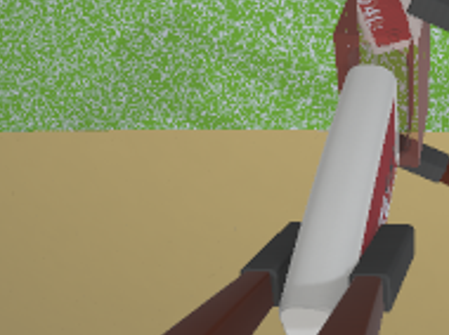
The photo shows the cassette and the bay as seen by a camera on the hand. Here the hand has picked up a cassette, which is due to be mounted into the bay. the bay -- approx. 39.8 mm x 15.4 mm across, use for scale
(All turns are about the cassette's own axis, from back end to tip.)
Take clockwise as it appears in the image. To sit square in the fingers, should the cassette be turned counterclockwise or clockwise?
counterclockwise
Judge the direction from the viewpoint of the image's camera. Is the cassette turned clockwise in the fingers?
yes
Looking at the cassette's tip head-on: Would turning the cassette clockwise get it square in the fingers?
yes
